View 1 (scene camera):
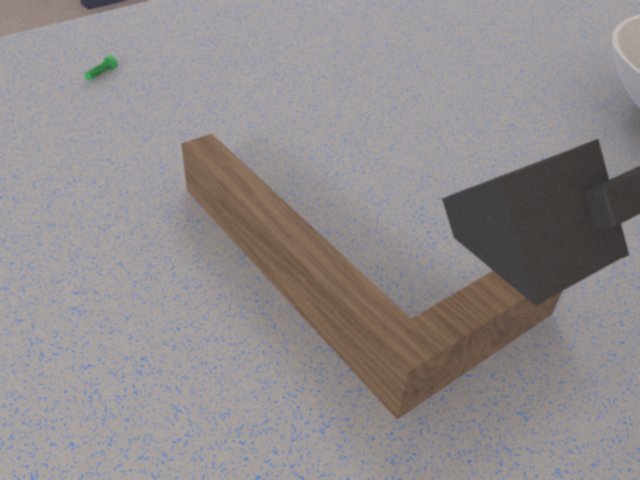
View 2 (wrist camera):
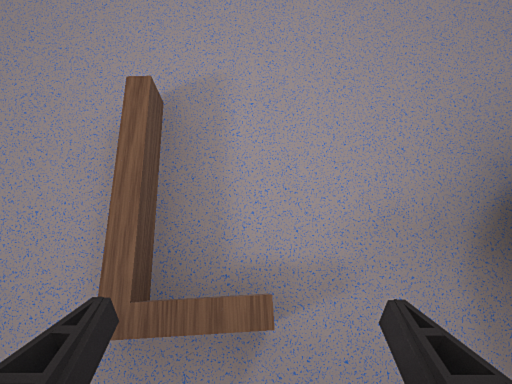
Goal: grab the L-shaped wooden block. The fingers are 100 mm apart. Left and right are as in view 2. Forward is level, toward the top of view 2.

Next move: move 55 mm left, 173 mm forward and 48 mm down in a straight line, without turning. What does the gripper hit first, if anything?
Nothing
